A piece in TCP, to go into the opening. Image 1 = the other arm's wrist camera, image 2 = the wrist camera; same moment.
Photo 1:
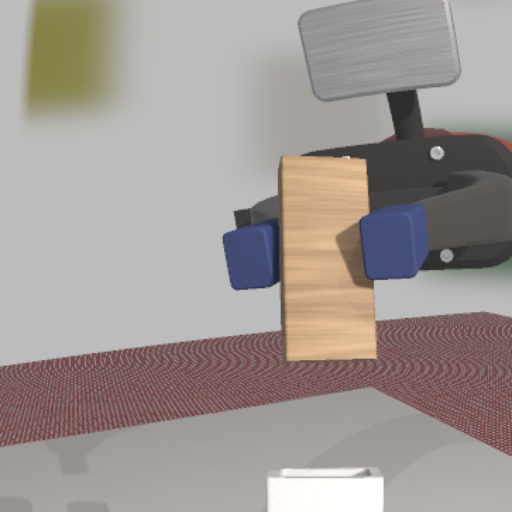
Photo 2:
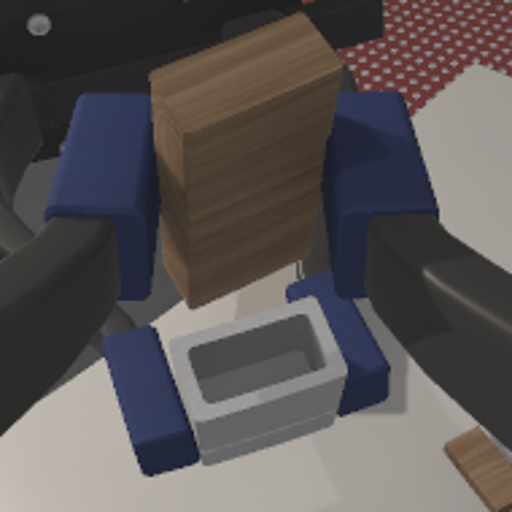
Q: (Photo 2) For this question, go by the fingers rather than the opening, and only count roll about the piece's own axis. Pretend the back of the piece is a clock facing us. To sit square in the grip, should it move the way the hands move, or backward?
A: It should move the way the hands move, 28°.

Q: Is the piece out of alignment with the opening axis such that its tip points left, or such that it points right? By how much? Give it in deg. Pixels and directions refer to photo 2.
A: 2 degrees left

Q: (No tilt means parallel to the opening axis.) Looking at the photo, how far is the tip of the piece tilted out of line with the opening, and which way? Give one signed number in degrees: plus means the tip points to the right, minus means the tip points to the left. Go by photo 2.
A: -2°

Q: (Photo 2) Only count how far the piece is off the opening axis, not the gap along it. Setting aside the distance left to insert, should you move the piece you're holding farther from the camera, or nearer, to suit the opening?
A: Nearer

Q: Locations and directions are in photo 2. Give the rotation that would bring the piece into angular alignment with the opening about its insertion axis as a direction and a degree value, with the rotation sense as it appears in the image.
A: clockwise 10 deg

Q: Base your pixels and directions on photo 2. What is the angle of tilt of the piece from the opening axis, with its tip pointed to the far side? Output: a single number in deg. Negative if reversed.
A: -1
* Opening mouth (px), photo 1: [324, 472]
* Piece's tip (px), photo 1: [328, 360]
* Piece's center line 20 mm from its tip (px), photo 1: [324, 261]
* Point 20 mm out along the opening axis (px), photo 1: [324, 376]
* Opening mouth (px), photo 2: [257, 358]
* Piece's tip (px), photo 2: [236, 258]
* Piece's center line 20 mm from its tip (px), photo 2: [240, 181]
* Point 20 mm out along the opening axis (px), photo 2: [258, 307]
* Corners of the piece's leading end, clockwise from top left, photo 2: [161, 261], [278, 208], [310, 254], [190, 311]
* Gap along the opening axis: 22.9 mm
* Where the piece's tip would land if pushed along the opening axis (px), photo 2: [237, 323]
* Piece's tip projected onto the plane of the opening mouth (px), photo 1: [328, 477]
